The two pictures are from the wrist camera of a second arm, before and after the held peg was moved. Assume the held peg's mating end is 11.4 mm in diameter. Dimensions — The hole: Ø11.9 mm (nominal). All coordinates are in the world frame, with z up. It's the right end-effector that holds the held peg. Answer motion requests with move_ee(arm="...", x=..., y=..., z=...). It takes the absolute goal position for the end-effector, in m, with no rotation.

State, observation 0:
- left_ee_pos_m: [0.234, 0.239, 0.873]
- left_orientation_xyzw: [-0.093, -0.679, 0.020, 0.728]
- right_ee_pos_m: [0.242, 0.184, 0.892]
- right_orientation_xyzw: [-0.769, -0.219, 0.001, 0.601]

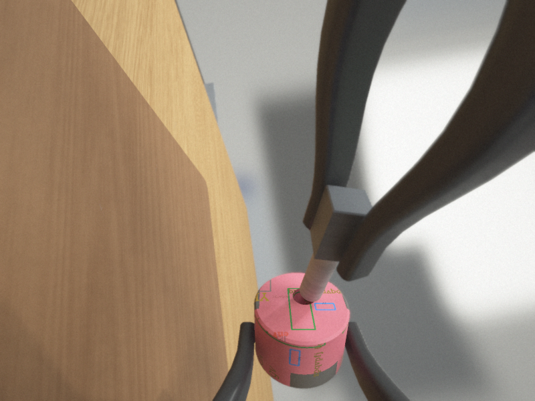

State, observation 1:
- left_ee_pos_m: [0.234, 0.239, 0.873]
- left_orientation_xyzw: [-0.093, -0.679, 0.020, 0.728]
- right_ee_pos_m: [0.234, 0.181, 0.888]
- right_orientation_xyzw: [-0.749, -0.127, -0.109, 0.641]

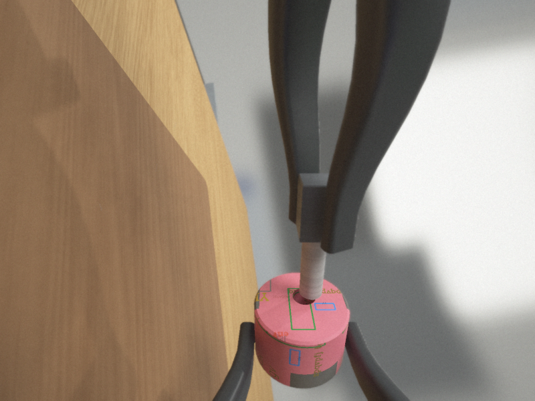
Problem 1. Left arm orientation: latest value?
[-0.093, -0.679, 0.020, 0.728]

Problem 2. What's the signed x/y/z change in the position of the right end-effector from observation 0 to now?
[-0.008, -0.003, -0.004]

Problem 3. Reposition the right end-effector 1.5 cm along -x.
move_ee(arm="right", x=0.219, y=0.181, z=0.888)
